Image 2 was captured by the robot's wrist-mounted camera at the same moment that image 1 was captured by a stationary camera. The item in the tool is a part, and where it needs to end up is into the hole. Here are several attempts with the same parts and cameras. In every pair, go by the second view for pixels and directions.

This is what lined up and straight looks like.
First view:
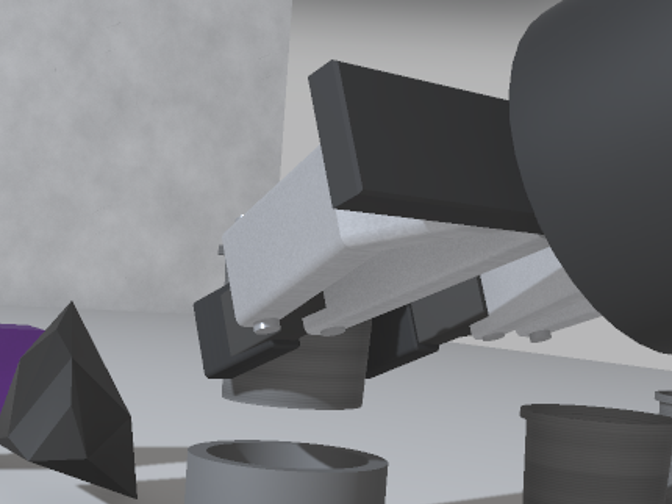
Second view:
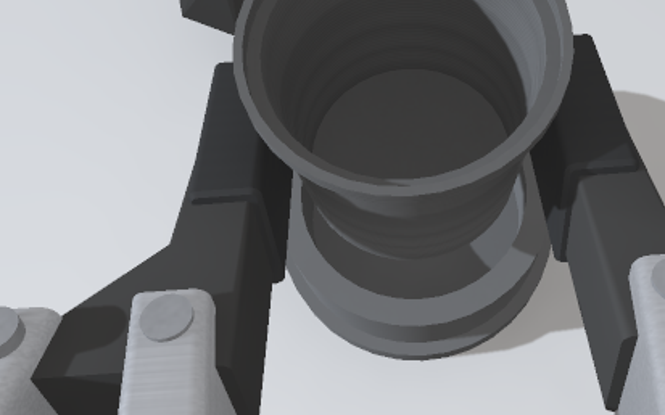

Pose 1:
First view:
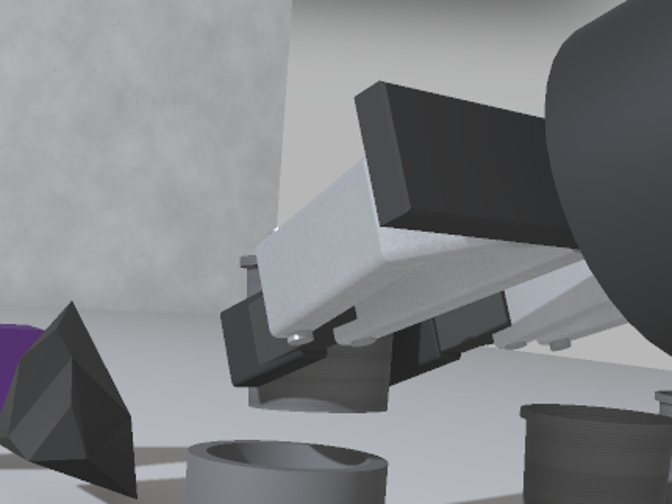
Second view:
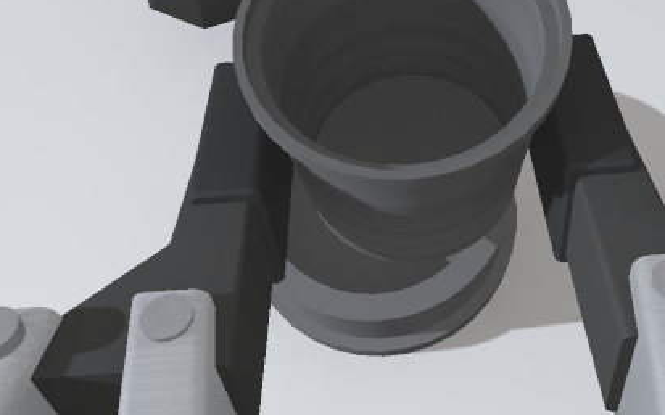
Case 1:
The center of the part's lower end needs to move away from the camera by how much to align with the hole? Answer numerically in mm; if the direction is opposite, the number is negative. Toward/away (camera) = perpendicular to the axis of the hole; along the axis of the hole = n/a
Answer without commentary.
2.0
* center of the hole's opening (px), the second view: [372, 181]
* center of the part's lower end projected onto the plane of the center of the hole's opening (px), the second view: [413, 188]
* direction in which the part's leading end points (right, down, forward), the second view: [0.05, 0.46, 0.89]

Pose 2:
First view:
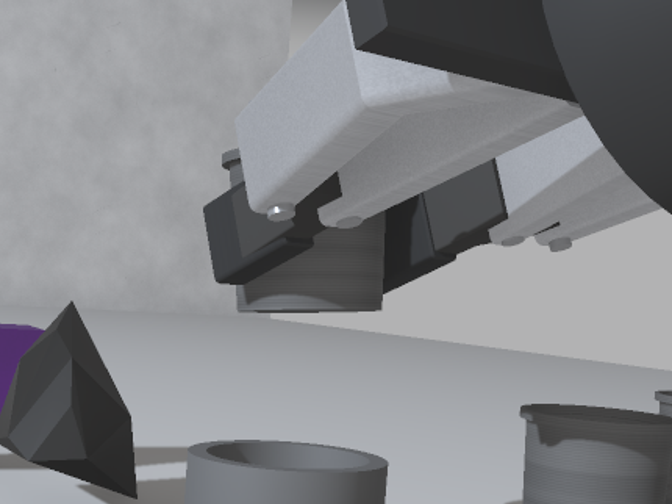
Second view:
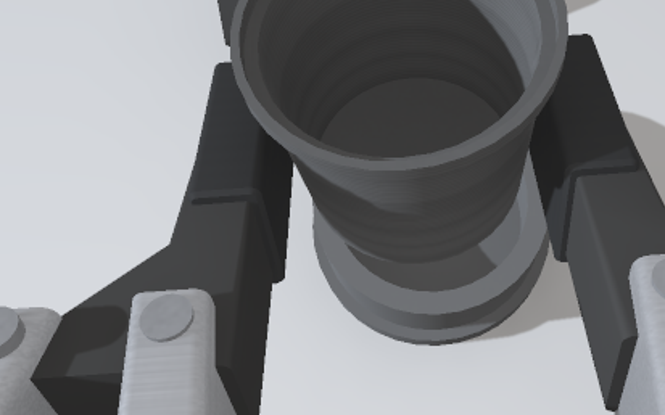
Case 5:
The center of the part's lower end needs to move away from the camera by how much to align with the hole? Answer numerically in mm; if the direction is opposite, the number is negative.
6.7
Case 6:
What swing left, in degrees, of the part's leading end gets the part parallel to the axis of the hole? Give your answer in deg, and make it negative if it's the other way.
2
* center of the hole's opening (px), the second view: [430, 196]
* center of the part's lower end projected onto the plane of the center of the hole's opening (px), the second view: [419, 232]
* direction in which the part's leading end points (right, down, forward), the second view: [0.08, 0.48, 0.87]

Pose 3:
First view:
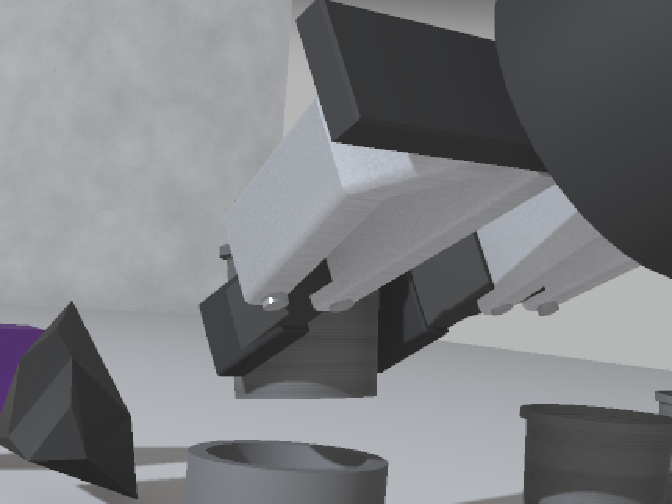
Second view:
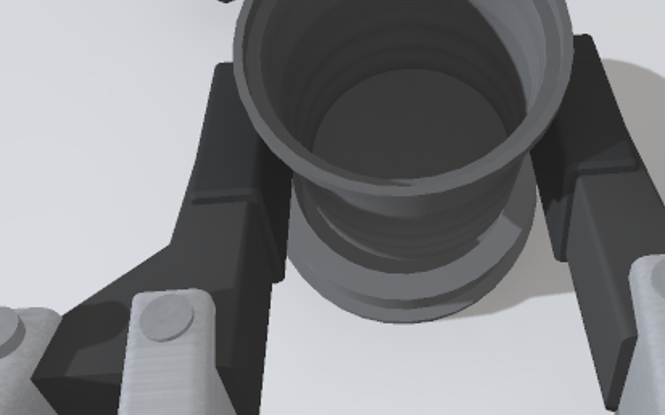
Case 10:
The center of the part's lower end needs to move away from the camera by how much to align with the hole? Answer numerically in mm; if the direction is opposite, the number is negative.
3.0
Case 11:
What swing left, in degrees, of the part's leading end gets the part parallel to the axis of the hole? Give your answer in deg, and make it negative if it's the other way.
2
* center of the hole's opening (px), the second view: [402, 163]
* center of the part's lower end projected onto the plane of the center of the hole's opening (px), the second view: [410, 181]
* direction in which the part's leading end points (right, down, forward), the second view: [0.05, 0.40, 0.91]

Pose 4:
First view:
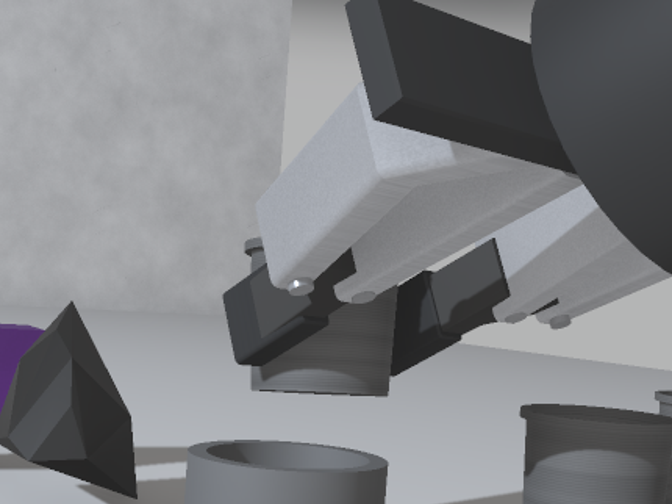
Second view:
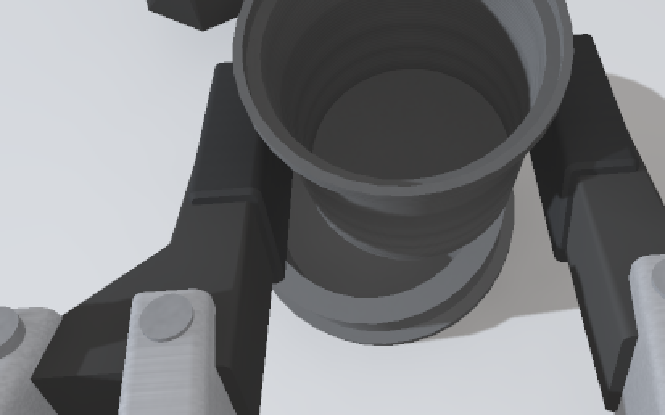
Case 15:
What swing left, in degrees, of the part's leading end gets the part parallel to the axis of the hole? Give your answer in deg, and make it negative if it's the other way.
-5
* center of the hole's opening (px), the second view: [370, 186]
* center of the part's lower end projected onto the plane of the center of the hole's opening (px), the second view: [417, 183]
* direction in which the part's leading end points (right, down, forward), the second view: [0.05, 0.40, 0.91]
